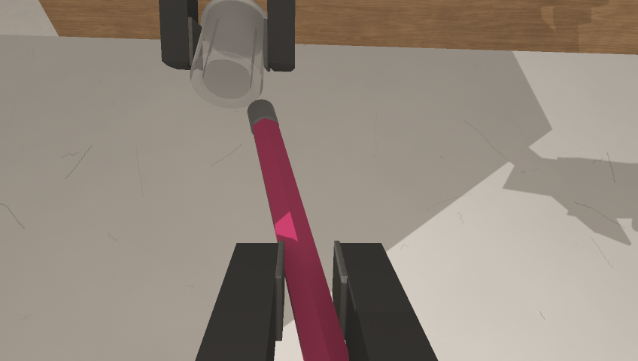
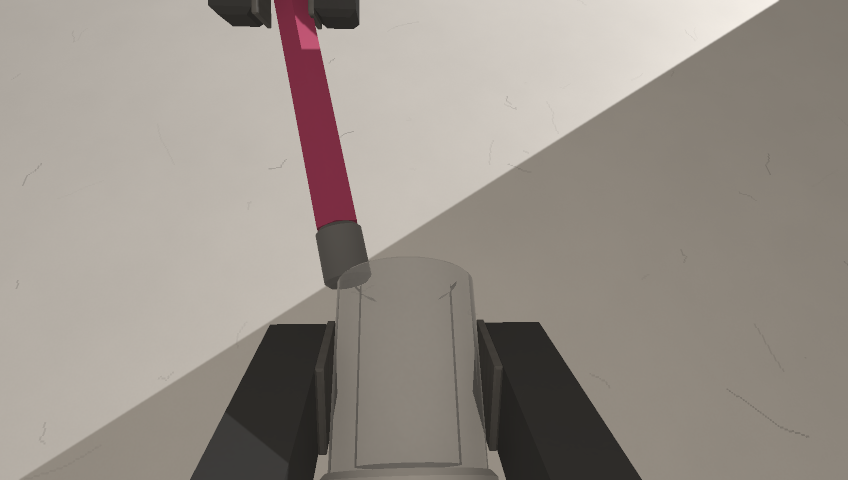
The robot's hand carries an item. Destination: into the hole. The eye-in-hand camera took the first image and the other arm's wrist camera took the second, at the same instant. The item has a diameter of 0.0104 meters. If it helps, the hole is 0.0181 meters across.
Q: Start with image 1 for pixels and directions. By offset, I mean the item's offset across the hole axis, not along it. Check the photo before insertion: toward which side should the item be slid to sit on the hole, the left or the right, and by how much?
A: The left, 13.7 mm

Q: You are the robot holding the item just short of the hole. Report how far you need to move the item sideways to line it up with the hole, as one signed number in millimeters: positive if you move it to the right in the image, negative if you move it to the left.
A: -13.7 mm

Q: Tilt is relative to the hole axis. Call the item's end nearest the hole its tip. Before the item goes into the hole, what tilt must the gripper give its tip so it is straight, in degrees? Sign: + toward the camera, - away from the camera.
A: +12°

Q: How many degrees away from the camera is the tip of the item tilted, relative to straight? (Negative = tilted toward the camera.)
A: 12°

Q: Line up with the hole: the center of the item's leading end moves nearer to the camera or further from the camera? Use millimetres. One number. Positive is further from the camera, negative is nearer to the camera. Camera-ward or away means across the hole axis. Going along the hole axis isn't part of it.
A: -6.9

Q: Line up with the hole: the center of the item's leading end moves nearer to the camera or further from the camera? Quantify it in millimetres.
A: Nearer, 6.9 mm

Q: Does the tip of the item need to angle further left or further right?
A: Further right

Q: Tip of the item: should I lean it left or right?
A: Right.
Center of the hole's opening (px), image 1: (226, 82)
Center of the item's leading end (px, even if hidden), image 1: (260, 109)
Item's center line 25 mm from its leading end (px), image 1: (270, 149)
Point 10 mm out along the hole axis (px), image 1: (223, 100)
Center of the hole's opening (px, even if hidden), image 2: (405, 284)
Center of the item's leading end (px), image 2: (349, 283)
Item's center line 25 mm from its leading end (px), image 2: (328, 181)
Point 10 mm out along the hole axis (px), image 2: (404, 239)
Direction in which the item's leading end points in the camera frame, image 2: [0.23, 0.93, -0.29]
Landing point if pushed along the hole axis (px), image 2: (348, 301)
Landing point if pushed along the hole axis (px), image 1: (261, 102)

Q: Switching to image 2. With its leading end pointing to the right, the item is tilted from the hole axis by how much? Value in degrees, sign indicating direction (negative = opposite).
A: +13

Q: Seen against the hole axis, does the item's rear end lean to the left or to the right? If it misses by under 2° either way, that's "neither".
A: Left
